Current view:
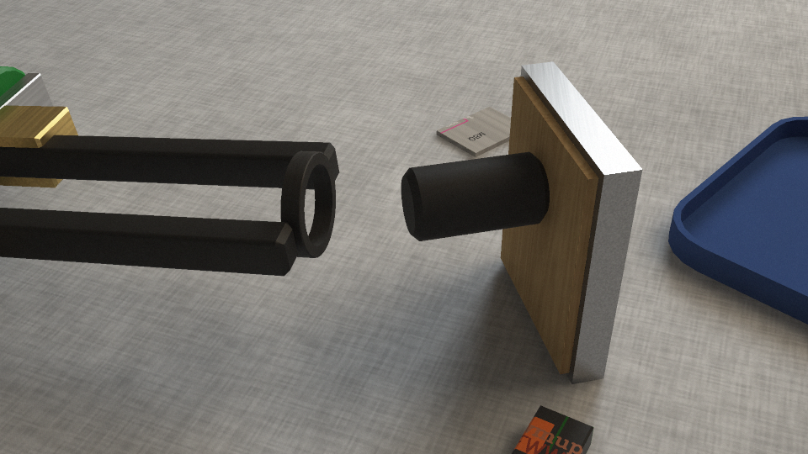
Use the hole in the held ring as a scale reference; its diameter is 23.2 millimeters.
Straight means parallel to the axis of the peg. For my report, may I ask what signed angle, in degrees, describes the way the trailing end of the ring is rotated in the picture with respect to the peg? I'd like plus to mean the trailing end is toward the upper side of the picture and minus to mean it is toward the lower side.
+10°
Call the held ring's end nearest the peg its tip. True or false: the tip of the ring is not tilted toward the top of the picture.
True
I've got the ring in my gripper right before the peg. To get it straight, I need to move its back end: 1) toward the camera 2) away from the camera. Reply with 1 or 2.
1
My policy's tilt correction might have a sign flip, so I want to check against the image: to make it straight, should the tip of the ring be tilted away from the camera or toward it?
The tip should be tilted away from the camera.
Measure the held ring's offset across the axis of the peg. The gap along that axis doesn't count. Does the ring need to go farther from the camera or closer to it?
Closer to the camera, by 5.6 mm.
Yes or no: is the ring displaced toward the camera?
No
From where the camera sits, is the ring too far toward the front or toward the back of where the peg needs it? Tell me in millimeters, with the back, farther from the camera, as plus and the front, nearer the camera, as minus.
+5.6 mm
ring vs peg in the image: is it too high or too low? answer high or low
high
